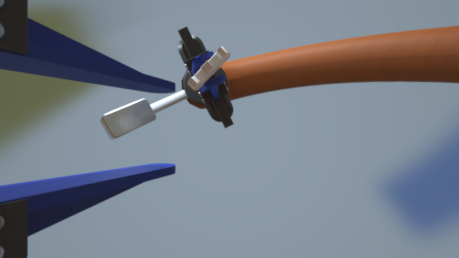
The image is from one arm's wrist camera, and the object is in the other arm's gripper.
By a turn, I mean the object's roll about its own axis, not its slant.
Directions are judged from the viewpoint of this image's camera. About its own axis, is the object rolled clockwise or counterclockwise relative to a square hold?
Counterclockwise
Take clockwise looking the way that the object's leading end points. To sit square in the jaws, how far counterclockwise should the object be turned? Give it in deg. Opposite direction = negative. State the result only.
19.3
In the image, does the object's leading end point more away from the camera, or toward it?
Toward
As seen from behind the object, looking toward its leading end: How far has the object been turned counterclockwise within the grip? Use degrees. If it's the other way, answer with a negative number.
-19.3
